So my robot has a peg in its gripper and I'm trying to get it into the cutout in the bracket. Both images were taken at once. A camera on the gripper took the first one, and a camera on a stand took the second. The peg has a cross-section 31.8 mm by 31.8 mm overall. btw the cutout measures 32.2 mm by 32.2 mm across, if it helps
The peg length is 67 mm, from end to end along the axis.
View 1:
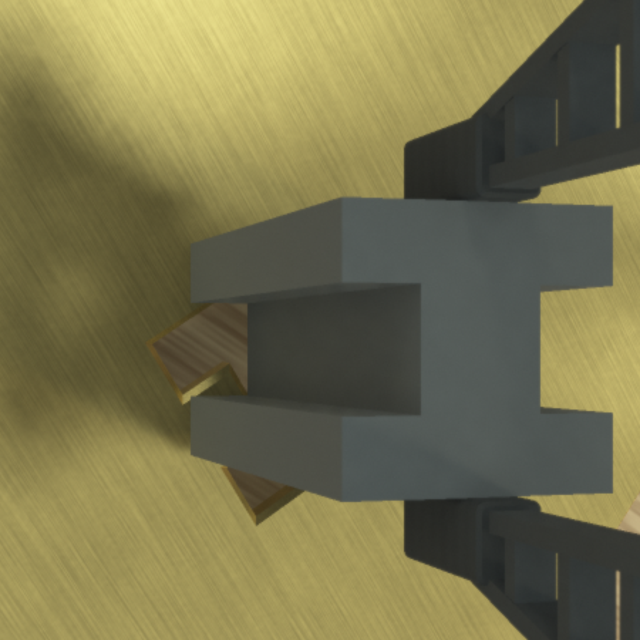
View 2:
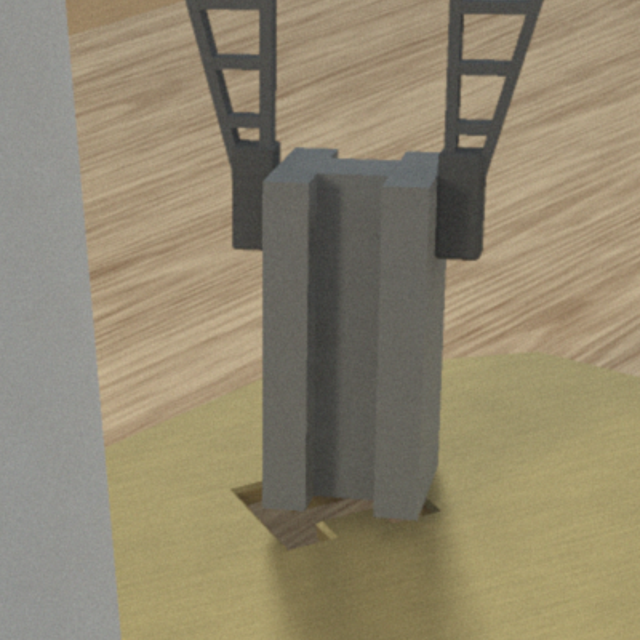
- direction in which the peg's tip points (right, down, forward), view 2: [0.02, 0.91, 0.41]
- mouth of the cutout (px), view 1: (290, 375)
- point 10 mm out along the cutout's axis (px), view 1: (315, 381)
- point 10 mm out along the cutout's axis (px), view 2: (329, 456)
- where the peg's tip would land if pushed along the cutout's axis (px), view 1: (284, 348)

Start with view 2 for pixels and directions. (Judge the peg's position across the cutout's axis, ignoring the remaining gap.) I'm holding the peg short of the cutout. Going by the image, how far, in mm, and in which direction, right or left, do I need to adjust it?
4 mm, left
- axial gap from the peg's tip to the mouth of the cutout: 3 mm
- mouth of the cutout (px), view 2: (332, 499)

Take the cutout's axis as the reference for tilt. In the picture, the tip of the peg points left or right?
left

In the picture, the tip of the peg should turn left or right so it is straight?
right
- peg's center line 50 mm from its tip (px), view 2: (357, 253)
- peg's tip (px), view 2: (352, 486)
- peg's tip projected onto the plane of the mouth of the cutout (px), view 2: (353, 497)

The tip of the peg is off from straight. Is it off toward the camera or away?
toward
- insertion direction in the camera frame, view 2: [0.12, 0.88, 0.45]

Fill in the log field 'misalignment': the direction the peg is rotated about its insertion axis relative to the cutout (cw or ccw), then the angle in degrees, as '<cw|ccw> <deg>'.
cw 33

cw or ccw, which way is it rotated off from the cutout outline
cw
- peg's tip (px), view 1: (291, 349)
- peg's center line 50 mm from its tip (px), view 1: (418, 349)
